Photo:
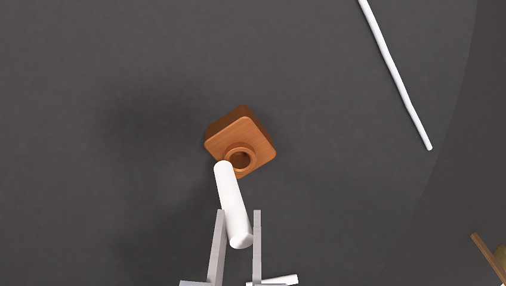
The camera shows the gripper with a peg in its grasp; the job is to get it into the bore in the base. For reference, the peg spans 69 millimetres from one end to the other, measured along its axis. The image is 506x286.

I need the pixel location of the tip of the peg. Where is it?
(223, 168)
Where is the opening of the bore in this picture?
(240, 161)
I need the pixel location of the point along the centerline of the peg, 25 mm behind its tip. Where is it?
(228, 190)
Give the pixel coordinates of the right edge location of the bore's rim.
(250, 161)
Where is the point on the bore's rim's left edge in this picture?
(229, 162)
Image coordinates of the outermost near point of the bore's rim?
(240, 152)
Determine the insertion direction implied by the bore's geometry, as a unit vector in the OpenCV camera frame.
[-0.10, -0.50, 0.86]
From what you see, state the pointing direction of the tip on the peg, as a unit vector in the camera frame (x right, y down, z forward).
[-0.23, -0.50, 0.83]
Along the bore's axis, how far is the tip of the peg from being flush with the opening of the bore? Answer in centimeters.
0.23 cm
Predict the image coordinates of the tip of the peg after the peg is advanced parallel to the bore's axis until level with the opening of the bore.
(223, 166)
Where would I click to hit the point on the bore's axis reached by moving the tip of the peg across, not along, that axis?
(240, 163)
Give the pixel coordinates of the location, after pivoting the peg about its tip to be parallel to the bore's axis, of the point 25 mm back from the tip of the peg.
(223, 190)
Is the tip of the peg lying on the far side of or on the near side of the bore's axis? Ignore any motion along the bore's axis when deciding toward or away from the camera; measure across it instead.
Far side
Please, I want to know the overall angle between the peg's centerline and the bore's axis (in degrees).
8.1
